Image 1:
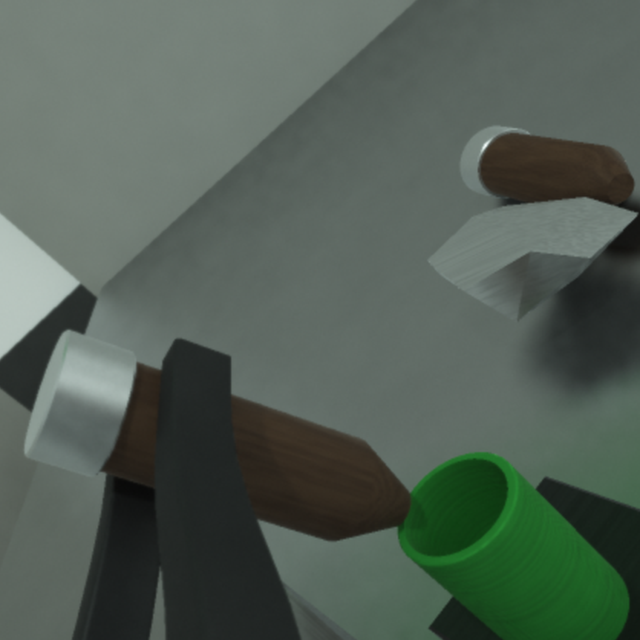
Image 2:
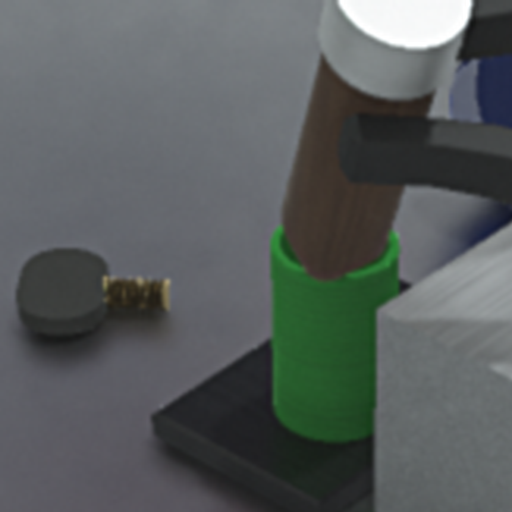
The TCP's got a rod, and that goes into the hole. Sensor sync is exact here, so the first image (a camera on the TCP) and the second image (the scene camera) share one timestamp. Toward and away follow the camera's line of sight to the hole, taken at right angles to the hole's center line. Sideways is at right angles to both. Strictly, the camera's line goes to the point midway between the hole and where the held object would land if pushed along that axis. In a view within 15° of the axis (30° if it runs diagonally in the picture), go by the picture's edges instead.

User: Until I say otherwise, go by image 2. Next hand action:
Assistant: Tilt the rod's upper end 11° left and 19° to the far side, pivoting on its tip. Move the rod 2.6 mm right and 12.2 mm to the far side. Then push it straight in.
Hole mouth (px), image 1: (453, 506)
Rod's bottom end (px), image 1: (398, 507)
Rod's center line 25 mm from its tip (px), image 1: (297, 474)
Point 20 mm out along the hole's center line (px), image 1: (394, 450)
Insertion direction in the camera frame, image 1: [0.72, 0.59, 0.36]
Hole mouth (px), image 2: (335, 242)
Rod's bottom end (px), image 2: (323, 264)
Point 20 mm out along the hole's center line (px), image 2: (335, 160)
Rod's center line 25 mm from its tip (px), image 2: (345, 188)
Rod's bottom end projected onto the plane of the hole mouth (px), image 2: (323, 273)
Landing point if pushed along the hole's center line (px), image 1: (404, 513)
